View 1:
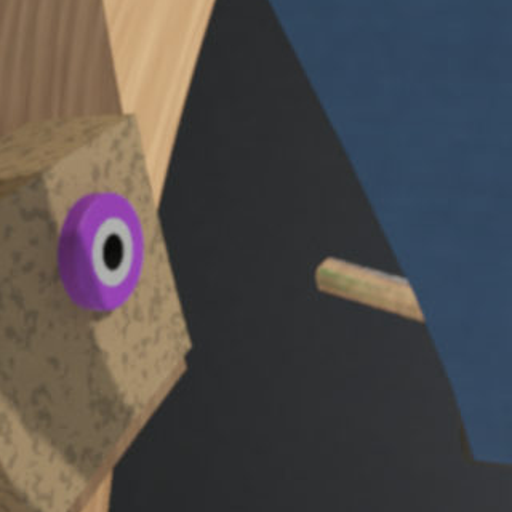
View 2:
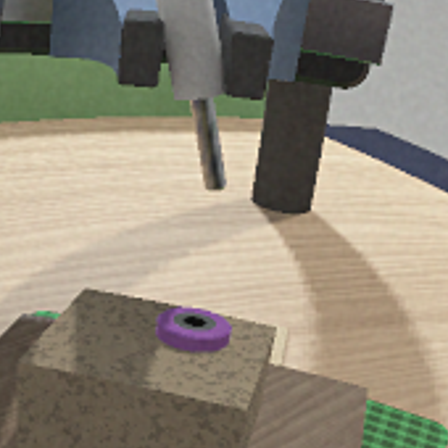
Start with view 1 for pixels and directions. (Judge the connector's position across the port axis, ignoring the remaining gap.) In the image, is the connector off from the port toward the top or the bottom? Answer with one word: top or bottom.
bottom
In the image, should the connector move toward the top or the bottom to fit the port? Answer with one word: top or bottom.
top
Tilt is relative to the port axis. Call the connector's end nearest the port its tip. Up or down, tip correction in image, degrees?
Down 11.6°
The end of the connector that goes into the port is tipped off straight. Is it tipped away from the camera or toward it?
away
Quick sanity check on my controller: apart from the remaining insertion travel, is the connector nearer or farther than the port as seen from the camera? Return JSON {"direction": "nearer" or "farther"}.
{"direction": "farther"}
